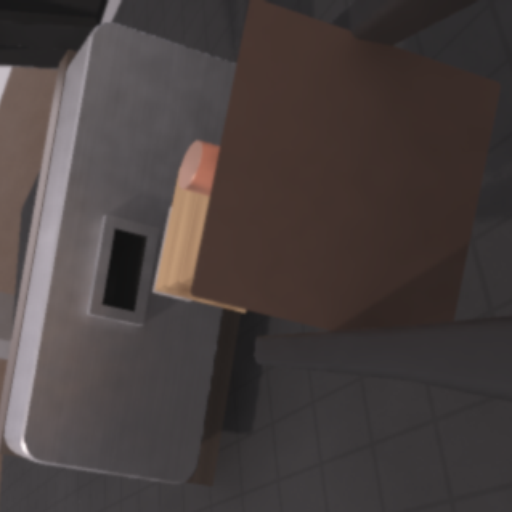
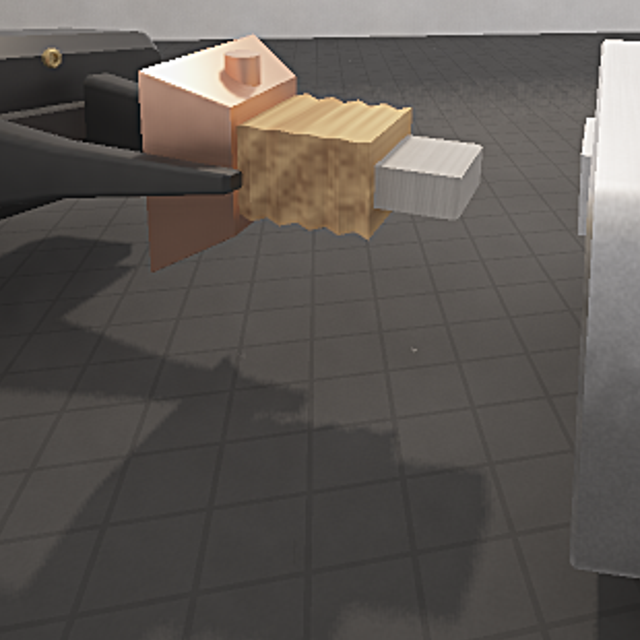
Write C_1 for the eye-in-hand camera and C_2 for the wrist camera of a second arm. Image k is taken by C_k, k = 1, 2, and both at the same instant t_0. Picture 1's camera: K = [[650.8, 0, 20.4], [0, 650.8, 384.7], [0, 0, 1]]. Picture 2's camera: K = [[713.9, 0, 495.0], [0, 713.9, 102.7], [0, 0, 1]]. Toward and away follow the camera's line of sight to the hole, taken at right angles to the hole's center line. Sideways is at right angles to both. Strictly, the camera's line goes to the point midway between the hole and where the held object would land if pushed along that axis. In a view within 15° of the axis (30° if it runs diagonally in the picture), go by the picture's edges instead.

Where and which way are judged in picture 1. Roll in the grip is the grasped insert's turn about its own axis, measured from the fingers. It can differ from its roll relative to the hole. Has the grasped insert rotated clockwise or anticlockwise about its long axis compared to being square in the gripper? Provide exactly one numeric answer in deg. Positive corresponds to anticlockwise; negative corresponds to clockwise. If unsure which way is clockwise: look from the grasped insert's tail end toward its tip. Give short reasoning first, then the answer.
Across its tip, its midline runs from (169, 295) to (185, 215)
Square in the fingers, that would run from (174, 296) to (180, 214)
So it's rolled about 8° clockwise
Final answer: -8
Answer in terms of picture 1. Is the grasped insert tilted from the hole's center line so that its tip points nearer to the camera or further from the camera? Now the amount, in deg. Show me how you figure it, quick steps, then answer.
Tip at (177, 255)
50 mm back along its center line: (305, 203)
If it were straight, that would be at (323, 197)
The difference has a component of 18.3 px nearer to the camera
At about 5.22 px/mm, that's 18.3 / 5.22 = 3.5 mm
Its tail end leans asin(3.5 / 50) = 4° that way, so its tip points further from the camera
Final answer: 4° further
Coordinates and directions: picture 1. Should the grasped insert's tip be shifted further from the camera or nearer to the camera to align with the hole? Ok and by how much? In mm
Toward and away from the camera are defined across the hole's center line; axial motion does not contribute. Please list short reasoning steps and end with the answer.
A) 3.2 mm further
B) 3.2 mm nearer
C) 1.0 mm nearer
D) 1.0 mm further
Picture 1: tip at (177, 255), hole at (124, 270)
Picture 2: tip at (471, 180), hole at (582, 171)
Let g be the gap along the axis, d the offset away from picture 1's camera, and s the offset downward in picture 1
s ≈ 1.5 mm
In picture 1 it looks 12.8 mm out along the axis: 0.43 g + 0.9 d - 0.01 s = 12.8
In picture 2 it looks 23.2 mm out along the axis: 1.0 g + 0.01 d - 0.02 s = 23.2
Solving: g = 23.2 mm, d = 3.2 mm
Final answer: B
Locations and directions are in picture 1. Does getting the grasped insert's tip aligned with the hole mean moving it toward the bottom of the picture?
no
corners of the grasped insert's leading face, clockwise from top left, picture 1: (169, 210), (202, 219), (186, 299), (152, 291)
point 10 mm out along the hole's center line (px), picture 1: (140, 263)
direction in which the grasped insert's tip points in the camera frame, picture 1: [-0.18, -0.03, 0.98]
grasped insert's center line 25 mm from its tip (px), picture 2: (359, 164)
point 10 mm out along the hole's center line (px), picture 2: (534, 168)
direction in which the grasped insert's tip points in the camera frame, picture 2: [0.98, 0.12, -0.17]
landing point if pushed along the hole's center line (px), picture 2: (581, 188)
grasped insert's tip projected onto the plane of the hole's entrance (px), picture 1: (137, 271)
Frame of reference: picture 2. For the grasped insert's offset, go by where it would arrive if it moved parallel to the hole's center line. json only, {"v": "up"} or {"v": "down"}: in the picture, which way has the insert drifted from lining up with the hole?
{"v": "down"}
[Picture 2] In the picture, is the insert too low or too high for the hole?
It's too low in the picture.
